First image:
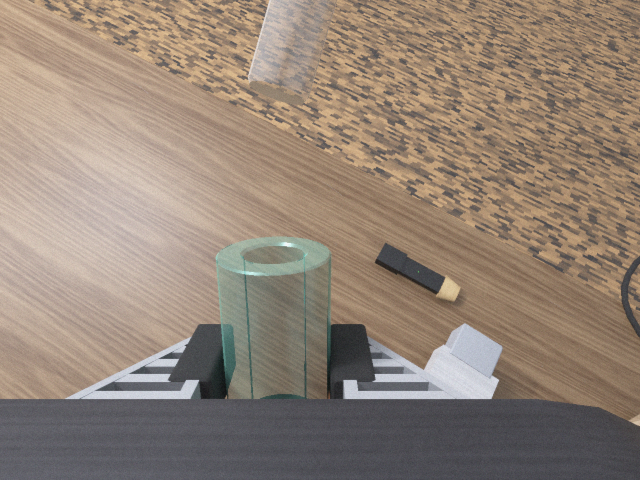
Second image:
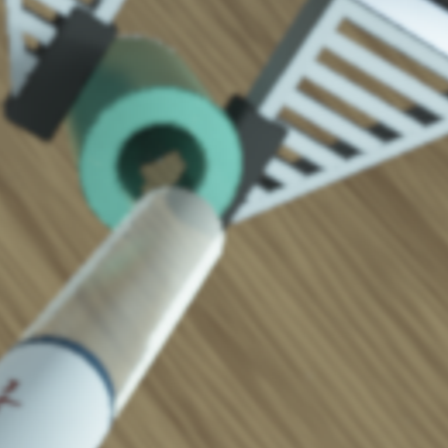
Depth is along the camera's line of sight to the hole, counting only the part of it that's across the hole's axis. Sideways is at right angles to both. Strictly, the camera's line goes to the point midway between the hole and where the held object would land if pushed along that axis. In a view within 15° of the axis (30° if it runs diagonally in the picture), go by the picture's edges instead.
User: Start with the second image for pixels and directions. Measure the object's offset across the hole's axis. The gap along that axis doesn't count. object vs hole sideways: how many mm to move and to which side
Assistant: 2 mm, right
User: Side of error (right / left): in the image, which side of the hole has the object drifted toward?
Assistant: Left
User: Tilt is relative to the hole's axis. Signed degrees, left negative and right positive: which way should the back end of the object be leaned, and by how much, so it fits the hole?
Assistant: +20°
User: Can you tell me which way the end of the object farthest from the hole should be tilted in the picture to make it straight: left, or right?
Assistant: Right
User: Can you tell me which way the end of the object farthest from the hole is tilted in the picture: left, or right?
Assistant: Left
